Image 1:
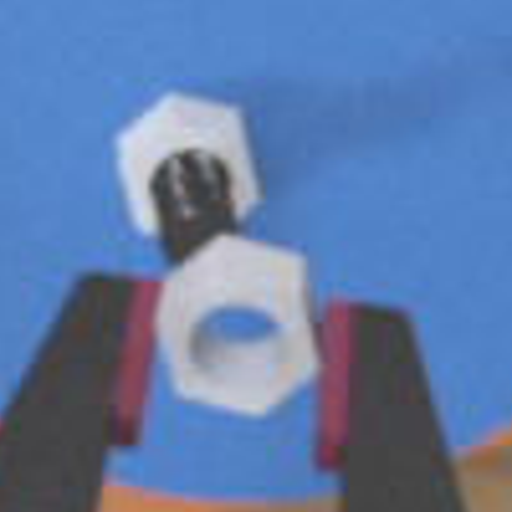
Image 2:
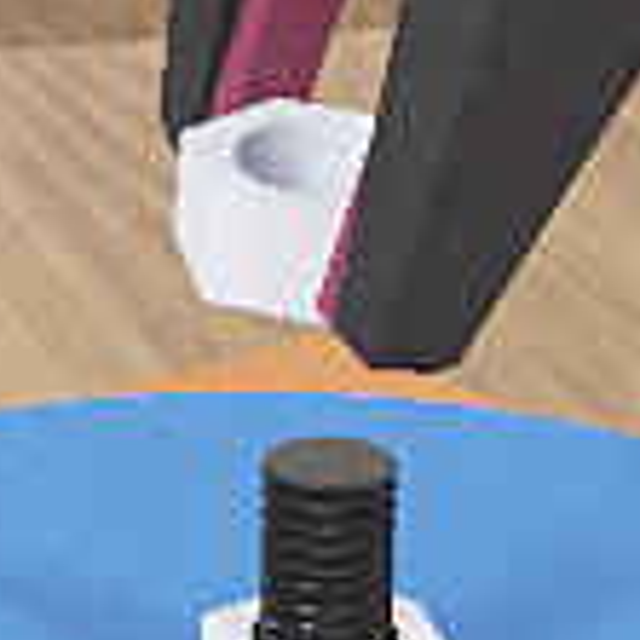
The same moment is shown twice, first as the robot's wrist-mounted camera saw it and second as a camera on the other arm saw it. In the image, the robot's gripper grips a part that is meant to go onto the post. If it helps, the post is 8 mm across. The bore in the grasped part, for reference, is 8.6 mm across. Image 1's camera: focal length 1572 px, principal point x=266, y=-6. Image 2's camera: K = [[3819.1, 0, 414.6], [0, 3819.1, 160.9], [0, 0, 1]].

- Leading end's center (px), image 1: x=242, y=302
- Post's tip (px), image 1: x=199, y=243
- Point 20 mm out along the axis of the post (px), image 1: x=220, y=374
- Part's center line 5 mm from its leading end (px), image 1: x=239, y=334
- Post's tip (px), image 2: x=330, y=459
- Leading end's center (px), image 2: x=300, y=265
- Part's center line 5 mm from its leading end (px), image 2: x=307, y=186
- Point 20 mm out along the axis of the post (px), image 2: x=340, y=119
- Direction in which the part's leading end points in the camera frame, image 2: [-0.09, 0.88, 0.46]
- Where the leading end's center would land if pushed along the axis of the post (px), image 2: x=295, y=443
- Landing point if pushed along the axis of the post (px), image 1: x=230, y=236

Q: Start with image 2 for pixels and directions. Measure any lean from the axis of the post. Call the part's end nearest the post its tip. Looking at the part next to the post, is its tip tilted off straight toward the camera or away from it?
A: Its tip is tilted off away from the camera.

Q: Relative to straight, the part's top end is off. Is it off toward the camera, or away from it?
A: toward

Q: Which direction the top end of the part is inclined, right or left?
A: It is inclined to the right.

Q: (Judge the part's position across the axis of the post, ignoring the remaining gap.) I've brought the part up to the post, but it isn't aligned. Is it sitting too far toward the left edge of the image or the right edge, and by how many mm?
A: The left edge, 2.0 mm

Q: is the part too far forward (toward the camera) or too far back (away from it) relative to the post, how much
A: too far back, 2.2 mm

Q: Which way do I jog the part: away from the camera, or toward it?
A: toward

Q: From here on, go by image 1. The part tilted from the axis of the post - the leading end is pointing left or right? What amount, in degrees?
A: Right, 10°

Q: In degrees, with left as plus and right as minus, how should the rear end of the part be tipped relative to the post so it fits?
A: -10°
